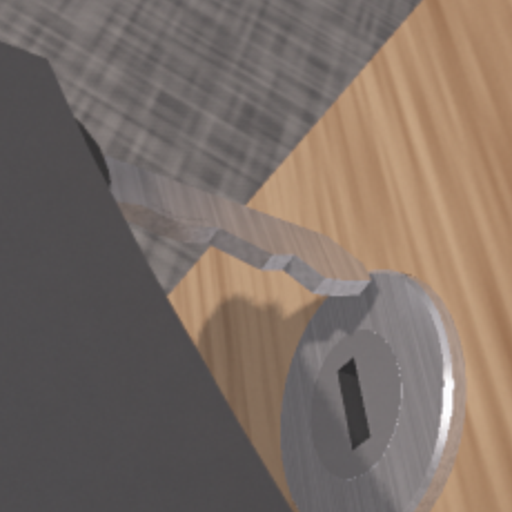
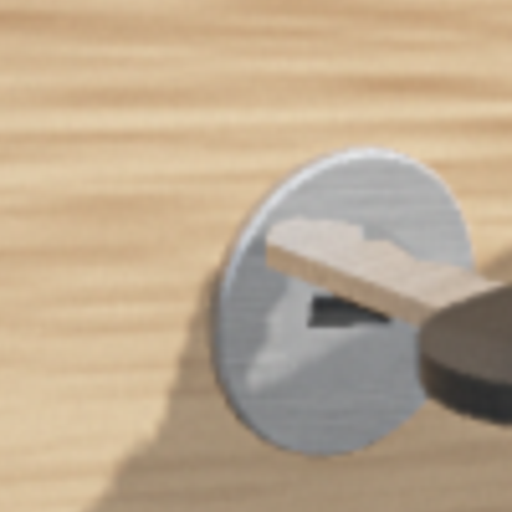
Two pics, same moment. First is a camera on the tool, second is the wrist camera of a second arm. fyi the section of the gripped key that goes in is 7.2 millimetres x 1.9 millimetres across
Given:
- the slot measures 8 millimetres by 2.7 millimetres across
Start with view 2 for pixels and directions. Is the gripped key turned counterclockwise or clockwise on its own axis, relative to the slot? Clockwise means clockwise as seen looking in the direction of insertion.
Counterclockwise

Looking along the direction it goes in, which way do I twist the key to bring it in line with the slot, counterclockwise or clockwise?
Twist it 13° clockwise.

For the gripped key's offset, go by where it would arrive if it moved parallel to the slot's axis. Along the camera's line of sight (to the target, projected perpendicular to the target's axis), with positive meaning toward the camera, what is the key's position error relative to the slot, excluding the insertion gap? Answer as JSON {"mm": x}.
{"mm": 10.4}

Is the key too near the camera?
Yes

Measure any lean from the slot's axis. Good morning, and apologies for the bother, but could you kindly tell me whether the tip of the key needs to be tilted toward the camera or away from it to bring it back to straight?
Toward

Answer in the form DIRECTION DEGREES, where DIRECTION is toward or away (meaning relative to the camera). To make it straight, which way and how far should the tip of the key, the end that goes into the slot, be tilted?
toward 2

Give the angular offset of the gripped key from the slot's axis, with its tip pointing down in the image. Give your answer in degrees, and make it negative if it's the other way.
3

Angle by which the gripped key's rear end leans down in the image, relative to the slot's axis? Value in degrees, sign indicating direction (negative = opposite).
-3
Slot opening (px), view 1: x=353, y=402
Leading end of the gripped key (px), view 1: x=361, y=279
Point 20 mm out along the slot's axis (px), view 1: x=148, y=348
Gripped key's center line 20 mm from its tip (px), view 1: x=165, y=210
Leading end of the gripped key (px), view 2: x=285, y=234
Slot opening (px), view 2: x=351, y=309
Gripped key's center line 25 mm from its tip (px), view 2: x=479, y=307
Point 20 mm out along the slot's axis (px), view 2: x=501, y=387
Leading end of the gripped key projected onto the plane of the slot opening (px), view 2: x=272, y=227
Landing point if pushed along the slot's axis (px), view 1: x=379, y=284
